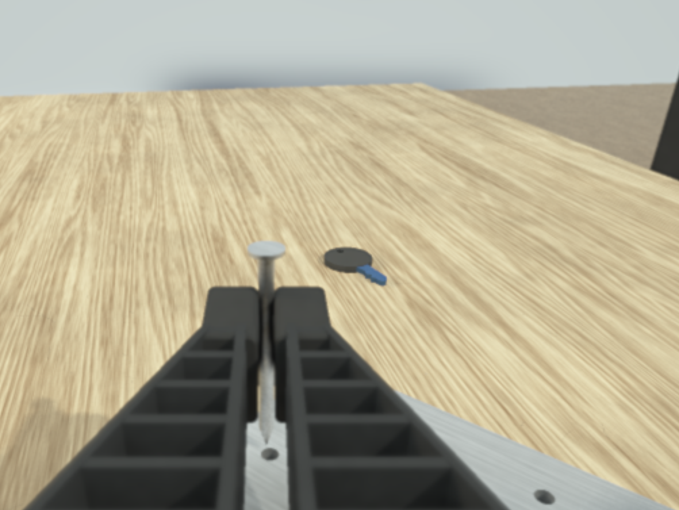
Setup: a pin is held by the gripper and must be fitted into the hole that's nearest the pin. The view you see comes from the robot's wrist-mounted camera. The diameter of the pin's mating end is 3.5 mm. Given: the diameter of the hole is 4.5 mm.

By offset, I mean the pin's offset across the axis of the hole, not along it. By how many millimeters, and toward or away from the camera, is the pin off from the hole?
1.4 mm away from the camera.
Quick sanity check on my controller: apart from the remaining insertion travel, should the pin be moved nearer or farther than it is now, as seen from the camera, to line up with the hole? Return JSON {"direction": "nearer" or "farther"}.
{"direction": "nearer"}
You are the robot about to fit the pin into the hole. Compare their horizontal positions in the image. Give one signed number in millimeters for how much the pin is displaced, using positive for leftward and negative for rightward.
+0.9 mm
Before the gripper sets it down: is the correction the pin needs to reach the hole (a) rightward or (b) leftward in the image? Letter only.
a
